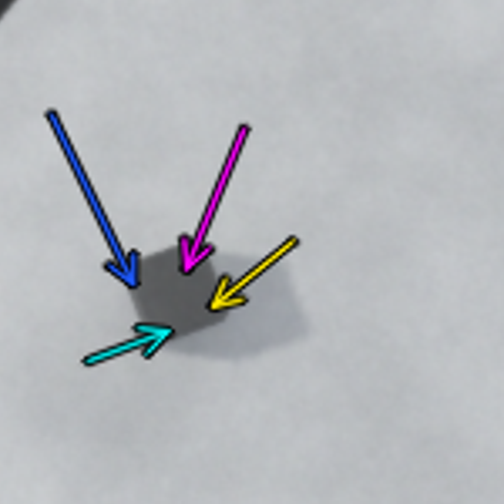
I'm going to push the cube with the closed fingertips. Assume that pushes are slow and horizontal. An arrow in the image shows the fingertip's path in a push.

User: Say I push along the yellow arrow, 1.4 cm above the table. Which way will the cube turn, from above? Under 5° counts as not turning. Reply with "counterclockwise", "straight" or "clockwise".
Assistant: clockwise

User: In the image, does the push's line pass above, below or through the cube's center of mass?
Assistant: Below it

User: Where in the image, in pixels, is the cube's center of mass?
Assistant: (175, 293)

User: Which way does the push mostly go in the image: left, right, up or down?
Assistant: left

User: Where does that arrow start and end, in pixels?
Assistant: From (293, 241) to (213, 306)
